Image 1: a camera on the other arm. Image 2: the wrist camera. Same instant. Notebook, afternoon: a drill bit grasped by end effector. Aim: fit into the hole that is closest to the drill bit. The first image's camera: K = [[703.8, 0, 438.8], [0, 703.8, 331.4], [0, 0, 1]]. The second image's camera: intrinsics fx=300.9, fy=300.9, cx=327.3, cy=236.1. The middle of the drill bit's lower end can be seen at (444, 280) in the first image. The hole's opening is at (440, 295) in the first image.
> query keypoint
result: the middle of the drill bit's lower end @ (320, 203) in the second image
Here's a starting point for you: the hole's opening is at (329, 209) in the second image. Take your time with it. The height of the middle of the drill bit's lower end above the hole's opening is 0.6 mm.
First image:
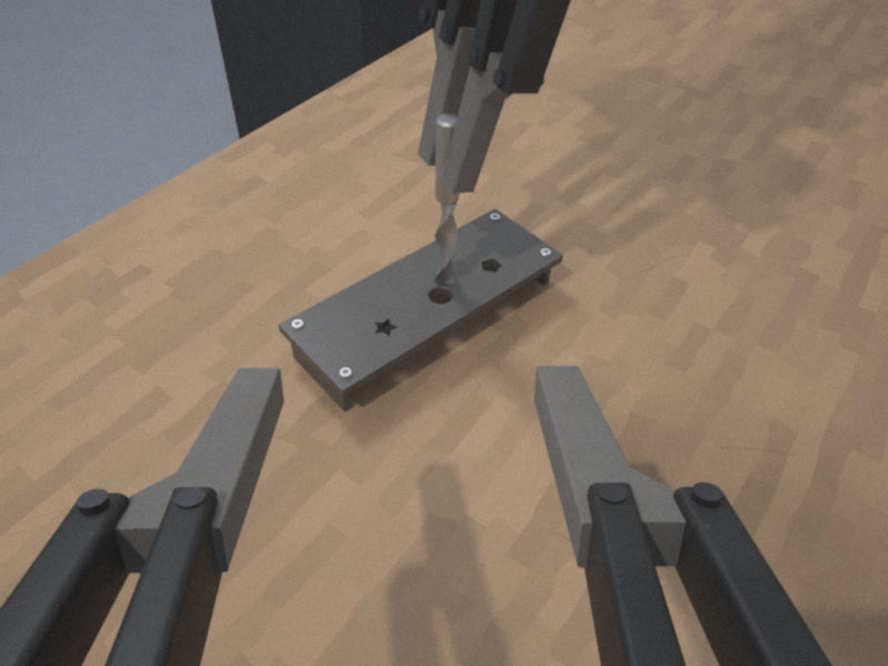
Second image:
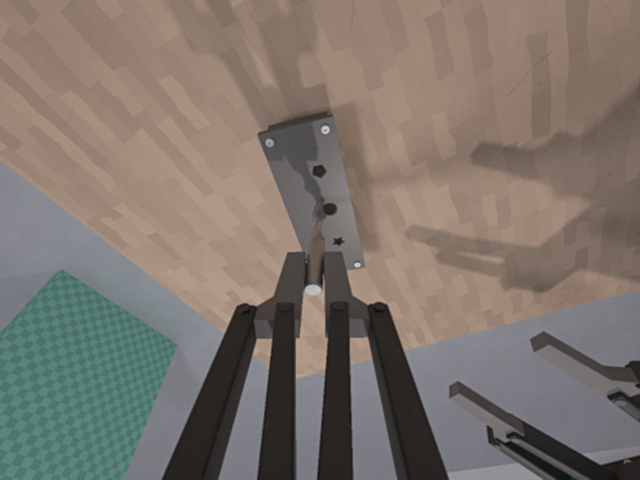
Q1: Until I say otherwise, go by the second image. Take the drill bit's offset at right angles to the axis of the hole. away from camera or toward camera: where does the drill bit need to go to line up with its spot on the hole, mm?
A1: away from camera, 5.4 mm
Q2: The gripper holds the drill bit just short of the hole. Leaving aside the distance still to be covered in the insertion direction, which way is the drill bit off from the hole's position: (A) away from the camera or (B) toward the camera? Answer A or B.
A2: B
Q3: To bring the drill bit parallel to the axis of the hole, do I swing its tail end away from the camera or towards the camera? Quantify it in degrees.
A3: Away, 1°
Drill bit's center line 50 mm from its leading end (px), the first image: (447, 176)
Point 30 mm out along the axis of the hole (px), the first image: (442, 237)
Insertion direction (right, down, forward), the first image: [-0.02, 0.68, 0.73]
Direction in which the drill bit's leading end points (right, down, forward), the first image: [-0.01, 0.72, 0.70]
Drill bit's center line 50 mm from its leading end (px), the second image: (315, 255)
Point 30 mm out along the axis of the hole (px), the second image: (330, 238)
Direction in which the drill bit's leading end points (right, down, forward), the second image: [0.03, -0.63, 0.78]
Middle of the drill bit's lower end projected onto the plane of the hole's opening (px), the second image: (320, 202)
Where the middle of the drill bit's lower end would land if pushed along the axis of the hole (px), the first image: (444, 281)
